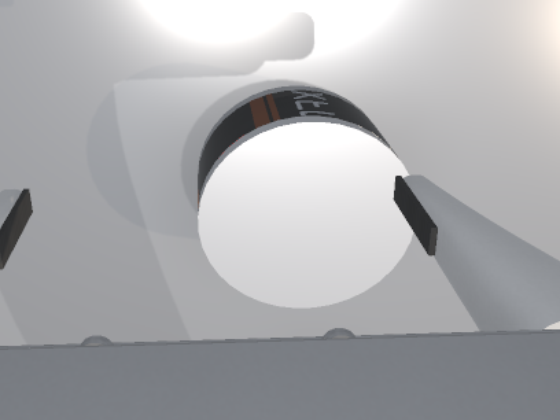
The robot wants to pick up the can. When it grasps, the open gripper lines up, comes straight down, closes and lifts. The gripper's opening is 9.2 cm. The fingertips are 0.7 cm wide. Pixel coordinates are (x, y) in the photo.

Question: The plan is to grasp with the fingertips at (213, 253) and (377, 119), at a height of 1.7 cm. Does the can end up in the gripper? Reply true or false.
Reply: true
